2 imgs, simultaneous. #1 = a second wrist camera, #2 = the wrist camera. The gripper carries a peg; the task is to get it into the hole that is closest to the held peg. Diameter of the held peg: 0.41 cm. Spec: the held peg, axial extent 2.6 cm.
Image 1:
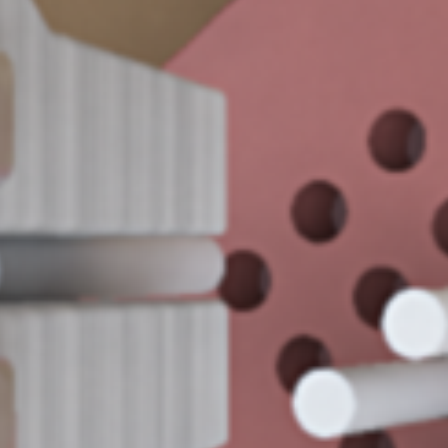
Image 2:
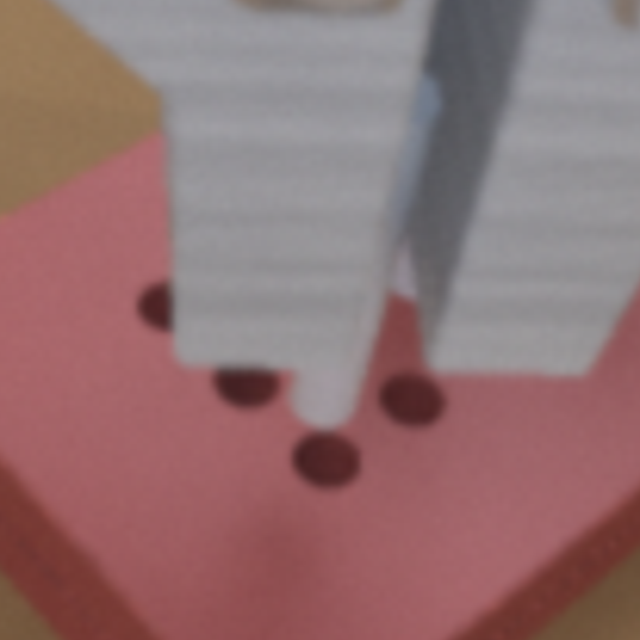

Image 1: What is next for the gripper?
Shift the peg 1.2 mm down in the image. Then push it straight in.
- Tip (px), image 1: [198, 264]
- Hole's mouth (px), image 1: [243, 281]
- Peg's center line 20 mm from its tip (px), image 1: [32, 269]
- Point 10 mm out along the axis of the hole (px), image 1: [171, 282]
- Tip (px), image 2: [322, 399]
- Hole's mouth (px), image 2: [326, 459]
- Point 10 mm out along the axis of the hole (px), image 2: [351, 367]
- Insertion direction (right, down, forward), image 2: [-0.01, 0.60, 0.80]
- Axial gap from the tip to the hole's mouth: 6.5 mm
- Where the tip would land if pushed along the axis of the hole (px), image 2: [307, 458]
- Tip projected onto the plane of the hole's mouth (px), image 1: [244, 263]
